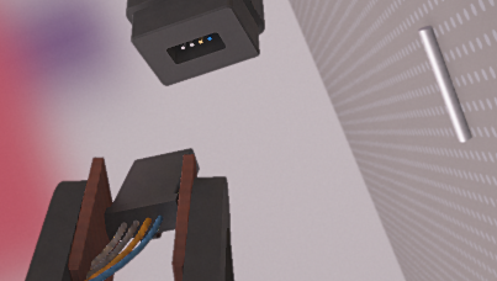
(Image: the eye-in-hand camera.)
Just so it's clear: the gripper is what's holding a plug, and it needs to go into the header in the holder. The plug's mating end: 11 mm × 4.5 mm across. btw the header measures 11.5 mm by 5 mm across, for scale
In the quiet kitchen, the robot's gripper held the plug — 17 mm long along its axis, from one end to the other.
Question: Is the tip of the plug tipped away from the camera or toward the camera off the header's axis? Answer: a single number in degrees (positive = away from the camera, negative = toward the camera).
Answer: 22
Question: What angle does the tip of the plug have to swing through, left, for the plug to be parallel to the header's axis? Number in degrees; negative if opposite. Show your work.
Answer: Tip at (167,164)
10 mm back along its center line: (153,195)
If it were straight, that would be at (165,213)
The difference has a component of 11.6 px left
At about 6.17 px/mm, that's 11.6 / 6.17 = 1.9 mm
Its tail end leans asin(1.9 / 10) = 11° that way, so its tip points right
=> 11
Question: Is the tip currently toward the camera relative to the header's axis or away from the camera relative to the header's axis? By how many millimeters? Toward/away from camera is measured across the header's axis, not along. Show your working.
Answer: Tip at (167,164), header at (196,48)
Gap along the axis ≈ 30.4 mm
Pushed straight in, it lands at (171,42)
Its miss has a component of 6.1 px toward the camera
Scale that way ≈ 3.55 px/mm
Offset = 6.1 / 3.55 = 1.7 mm
=> 1.7 mm toward
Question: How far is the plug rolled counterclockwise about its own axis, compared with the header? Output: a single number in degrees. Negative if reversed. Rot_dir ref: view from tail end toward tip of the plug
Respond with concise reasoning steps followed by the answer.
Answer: Across its tip, its midline runs from (137,170) to (196,157)
Matched to the header, that would run from (138,172) to (195,155)
So it's rolled about 5° clockwise
=> -5
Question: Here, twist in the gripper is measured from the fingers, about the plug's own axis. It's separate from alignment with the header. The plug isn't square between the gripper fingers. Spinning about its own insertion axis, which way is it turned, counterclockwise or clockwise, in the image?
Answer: counterclockwise
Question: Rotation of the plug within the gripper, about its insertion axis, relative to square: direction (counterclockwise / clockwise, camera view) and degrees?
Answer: counterclockwise, 14°
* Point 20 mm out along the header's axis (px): (195,124)
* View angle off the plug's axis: 33°
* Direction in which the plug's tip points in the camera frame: [0.10, -0.33, 0.94]
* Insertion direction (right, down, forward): [-0.06, -0.66, 0.75]
